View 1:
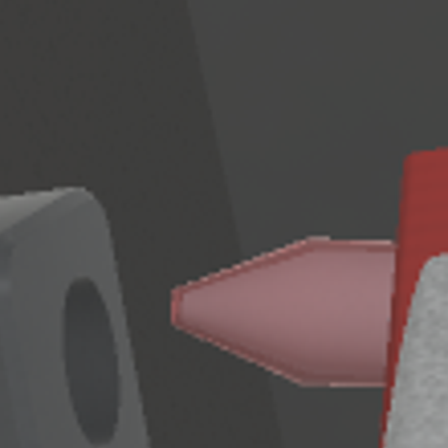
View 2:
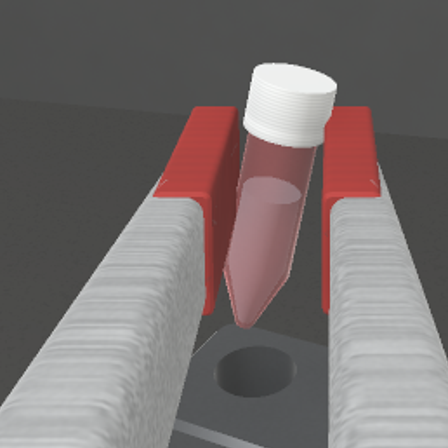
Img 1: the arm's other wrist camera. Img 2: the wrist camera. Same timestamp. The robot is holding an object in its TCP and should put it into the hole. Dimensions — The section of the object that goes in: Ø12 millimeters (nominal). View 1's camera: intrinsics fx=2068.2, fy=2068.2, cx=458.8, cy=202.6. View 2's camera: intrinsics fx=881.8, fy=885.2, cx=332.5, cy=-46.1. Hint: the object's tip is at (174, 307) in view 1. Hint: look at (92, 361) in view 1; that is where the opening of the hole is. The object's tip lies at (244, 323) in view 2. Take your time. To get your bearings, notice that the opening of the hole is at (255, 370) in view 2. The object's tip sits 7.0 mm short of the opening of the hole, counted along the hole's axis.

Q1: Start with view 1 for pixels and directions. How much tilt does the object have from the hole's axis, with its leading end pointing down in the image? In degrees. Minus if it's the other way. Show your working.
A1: Leading end at (174, 307)
10 mm back along its center line: (296, 311)
If it were straight, that would be at (293, 291)
The difference has a component of 20.3 px down in the image
At about 12.28 px/mm, that's 20.3 / 12.28 = 1.7 mm
Its rear end leans asin(1.7 / 10) = 10° that way, so its leading end points up in the image
=> -10
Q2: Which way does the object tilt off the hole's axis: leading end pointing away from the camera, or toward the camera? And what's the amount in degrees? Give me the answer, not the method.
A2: 7 deg toward
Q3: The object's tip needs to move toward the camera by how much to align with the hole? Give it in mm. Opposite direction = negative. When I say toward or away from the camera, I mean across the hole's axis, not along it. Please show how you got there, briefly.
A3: View 1: leading end at (174, 307), hole at (92, 361)
View 2: leading end at (244, 323), hole at (255, 370)
Let g be the gap along the axis, d the offset away from view 1's camera, and s the offset downward in view 1
s ≈ -3.5 mm
In view 1 it looks 7.1 mm out along the axis: 0.95 g + 0.3 d = 7.1
In view 2 it looks -1.8 mm across the axis (right is positive): 0.66 d + 0.76 s = -1.8
Solving: g = 7.1 mm, d = 1.3 mm
=> +1.3
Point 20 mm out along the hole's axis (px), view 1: (331, 329)
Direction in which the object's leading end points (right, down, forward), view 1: [-1.00, -0.03, 0.00]
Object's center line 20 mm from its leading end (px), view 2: (266, 219)
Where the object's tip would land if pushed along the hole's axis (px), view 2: (244, 359)
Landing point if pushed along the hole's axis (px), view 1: (91, 318)
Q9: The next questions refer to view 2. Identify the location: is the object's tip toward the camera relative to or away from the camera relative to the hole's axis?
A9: Away
